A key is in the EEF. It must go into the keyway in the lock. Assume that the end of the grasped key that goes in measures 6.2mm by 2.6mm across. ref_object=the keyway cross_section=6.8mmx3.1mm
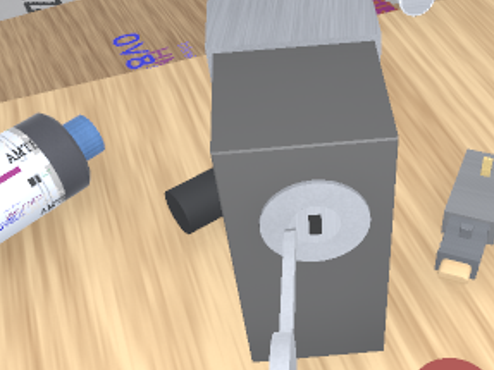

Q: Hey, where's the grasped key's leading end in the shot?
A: [290, 231]
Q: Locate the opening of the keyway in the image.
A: [315, 224]
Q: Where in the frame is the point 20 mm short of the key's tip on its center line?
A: [288, 298]
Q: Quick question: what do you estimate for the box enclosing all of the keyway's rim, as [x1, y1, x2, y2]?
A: [308, 214, 322, 235]
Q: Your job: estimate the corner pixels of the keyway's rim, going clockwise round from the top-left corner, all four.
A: [308, 215], [321, 214], [322, 234], [309, 235]
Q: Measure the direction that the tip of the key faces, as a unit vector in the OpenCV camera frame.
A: [0.01, -0.76, 0.66]
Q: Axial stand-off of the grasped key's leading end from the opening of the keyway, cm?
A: 0.3 cm
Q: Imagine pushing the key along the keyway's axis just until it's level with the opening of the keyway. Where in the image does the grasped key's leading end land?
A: [290, 222]
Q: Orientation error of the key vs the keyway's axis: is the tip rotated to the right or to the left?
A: right
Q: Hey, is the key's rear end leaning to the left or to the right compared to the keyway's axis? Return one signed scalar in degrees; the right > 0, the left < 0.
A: -5
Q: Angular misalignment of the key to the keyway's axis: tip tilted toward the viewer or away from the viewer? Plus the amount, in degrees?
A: 1° away
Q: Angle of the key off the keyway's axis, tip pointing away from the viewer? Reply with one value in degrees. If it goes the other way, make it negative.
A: 1
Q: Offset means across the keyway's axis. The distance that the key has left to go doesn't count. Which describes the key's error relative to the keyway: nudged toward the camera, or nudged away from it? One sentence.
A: It's nudged toward the camera.
